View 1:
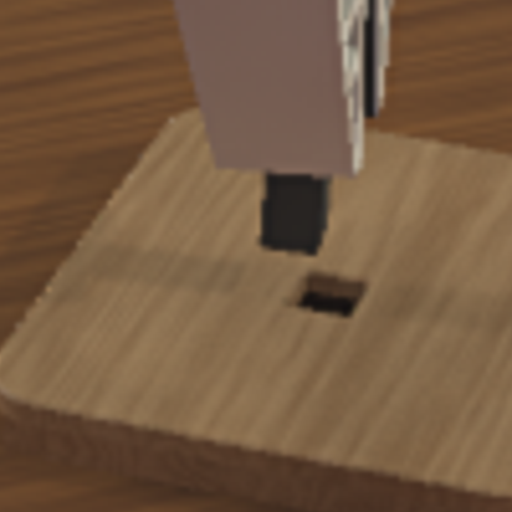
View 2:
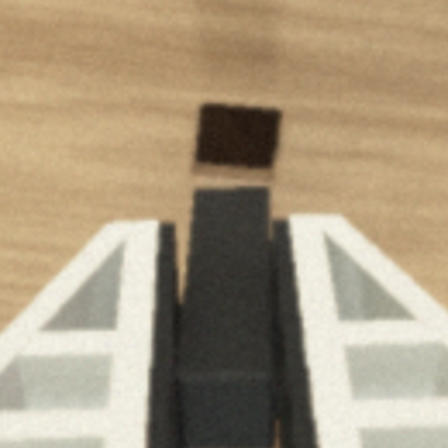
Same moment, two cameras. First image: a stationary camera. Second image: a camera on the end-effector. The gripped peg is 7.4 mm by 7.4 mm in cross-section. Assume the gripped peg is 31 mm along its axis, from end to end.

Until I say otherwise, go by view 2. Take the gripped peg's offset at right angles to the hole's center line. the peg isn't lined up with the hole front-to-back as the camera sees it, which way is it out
back, away from the camera
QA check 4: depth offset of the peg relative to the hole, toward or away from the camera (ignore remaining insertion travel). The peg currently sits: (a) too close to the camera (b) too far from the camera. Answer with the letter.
b
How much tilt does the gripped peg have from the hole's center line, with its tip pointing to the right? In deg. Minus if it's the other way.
1
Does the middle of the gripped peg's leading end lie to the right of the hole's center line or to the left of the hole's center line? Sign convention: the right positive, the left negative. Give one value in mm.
-1
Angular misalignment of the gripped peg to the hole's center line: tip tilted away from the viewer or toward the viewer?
Away
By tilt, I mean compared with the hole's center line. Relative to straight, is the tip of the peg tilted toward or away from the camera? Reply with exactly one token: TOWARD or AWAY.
AWAY
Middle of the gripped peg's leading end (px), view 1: x=293, y=239
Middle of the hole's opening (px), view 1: x=327, y=292
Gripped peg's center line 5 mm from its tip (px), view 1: x=296, y=204
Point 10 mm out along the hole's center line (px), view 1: x=329, y=223
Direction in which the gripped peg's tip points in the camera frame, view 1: [-0.11, 0.92, 0.38]
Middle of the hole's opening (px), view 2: x=237, y=145
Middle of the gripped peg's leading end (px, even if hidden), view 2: x=232, y=218
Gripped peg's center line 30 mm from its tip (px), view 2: x=225, y=406
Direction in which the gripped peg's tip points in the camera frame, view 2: [0.04, -0.49, 0.87]
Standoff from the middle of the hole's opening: 7 mm
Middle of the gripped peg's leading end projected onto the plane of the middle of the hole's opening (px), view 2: x=232, y=185
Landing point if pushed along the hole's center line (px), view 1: x=292, y=285
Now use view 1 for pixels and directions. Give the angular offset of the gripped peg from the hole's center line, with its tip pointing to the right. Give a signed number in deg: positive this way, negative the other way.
-3
